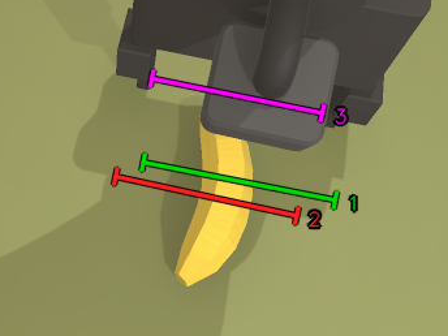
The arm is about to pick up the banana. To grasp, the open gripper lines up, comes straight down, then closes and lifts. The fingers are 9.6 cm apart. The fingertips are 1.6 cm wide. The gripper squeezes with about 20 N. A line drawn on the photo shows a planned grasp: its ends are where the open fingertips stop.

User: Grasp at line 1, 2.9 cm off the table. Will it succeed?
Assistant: No
